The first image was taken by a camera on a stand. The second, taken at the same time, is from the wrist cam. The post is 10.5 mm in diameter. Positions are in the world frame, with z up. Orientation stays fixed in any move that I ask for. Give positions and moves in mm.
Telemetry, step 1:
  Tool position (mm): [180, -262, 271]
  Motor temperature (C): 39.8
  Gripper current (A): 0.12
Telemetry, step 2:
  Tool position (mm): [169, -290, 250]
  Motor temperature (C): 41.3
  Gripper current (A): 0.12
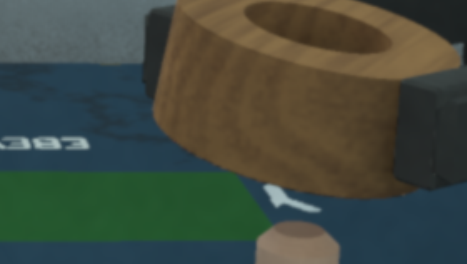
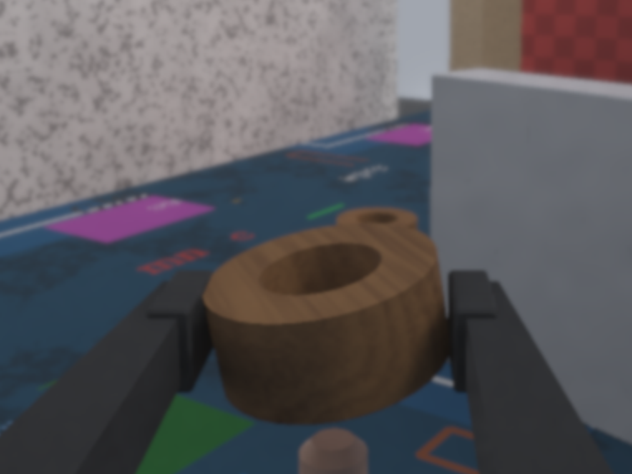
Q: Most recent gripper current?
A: 0.12 A
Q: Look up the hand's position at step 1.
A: [180, -262, 271]
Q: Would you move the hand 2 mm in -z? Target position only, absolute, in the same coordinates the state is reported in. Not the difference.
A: [169, -290, 248]
